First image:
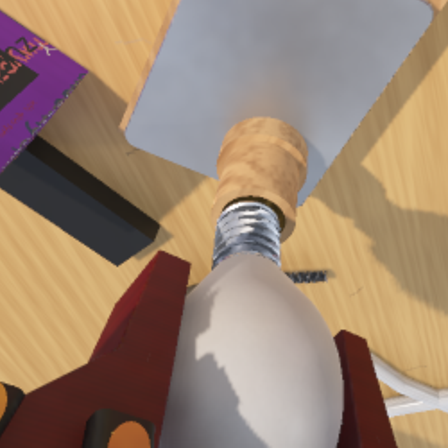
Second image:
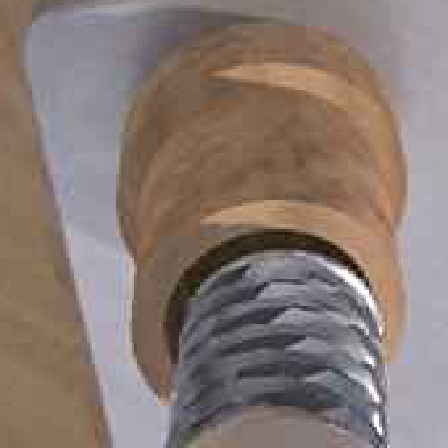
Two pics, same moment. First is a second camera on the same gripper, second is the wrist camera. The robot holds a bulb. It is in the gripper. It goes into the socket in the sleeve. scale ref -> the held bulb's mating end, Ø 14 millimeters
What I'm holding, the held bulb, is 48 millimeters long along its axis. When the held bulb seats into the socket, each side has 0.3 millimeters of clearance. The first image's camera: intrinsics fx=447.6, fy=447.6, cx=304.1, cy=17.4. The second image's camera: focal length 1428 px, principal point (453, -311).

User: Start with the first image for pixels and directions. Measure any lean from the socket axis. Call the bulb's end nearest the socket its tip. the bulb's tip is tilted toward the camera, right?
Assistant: no
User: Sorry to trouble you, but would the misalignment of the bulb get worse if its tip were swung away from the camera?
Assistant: Yes
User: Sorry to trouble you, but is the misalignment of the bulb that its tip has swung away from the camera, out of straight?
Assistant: Yes
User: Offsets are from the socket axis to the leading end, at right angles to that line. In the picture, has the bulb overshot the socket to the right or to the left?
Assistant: It has overshot to the left.
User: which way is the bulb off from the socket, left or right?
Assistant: left
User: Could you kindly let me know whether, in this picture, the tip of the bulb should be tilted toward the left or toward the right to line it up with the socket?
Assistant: The tip should be tilted toward the right.
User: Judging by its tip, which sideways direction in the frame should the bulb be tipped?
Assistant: Right
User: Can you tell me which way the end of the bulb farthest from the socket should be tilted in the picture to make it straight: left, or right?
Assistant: Left
